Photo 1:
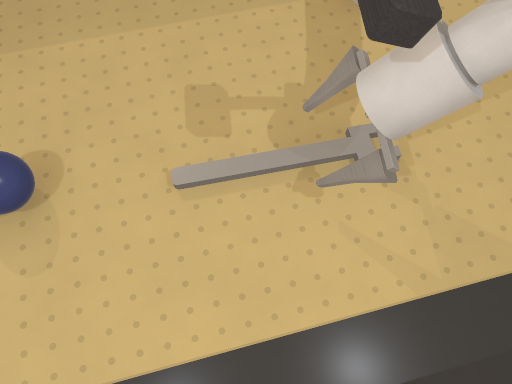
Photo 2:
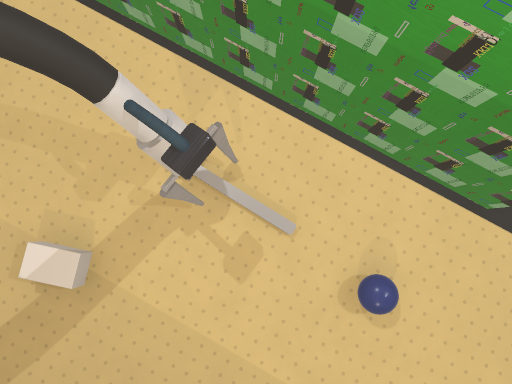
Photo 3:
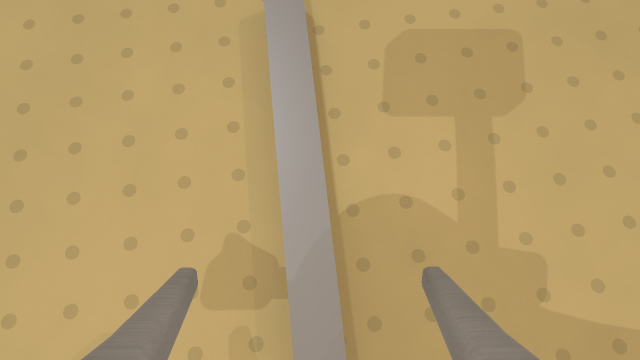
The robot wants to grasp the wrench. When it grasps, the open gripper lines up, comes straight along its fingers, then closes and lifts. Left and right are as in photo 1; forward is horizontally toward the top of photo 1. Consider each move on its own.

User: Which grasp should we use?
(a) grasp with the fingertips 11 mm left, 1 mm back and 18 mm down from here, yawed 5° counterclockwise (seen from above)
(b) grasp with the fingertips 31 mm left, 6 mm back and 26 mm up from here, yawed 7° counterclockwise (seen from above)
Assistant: (a)

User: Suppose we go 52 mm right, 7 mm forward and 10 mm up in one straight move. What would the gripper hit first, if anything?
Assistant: Nothing

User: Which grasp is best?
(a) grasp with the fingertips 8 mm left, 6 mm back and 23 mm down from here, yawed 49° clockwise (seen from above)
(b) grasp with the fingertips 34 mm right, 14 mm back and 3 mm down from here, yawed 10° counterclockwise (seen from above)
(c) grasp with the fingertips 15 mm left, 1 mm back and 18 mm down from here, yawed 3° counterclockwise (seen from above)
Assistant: (c)

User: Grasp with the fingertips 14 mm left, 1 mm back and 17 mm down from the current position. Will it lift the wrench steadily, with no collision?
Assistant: Yes.
